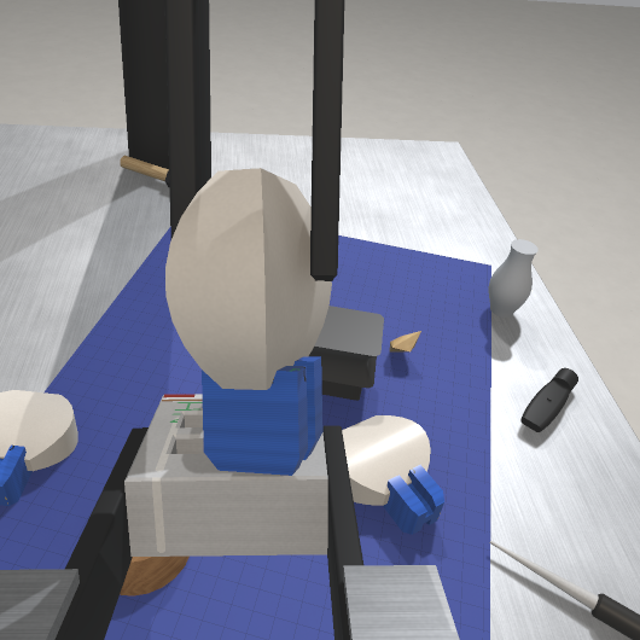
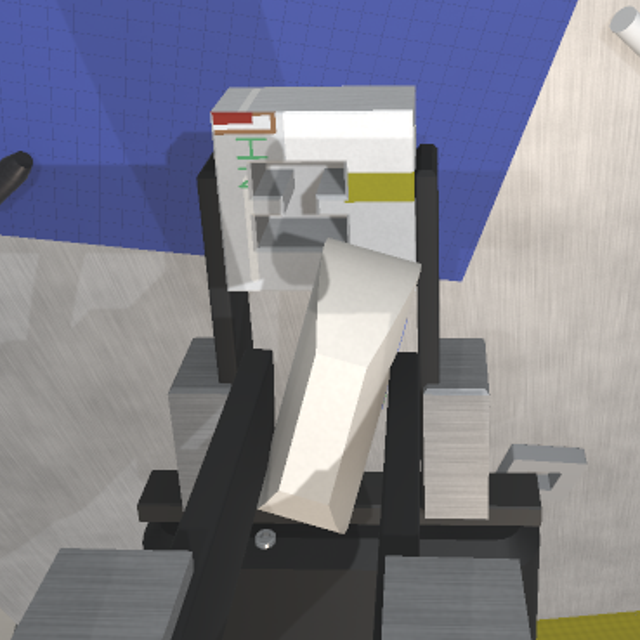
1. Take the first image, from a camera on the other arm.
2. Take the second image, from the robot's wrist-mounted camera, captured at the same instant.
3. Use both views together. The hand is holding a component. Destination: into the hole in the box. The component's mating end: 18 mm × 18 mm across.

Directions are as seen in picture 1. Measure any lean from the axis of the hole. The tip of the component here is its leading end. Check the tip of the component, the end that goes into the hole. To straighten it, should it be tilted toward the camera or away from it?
Away from it
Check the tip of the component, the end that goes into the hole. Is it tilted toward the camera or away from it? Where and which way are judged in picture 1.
Toward the camera
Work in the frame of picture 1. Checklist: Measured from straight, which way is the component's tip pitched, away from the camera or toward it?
The tip is pitched 14° toward the camera.
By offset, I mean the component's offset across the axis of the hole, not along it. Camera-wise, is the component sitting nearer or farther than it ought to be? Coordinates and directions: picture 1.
nearer
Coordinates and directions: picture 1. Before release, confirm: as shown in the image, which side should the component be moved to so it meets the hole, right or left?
Left
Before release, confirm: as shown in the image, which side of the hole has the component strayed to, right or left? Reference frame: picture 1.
Right
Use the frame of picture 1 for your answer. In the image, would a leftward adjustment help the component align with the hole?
Yes
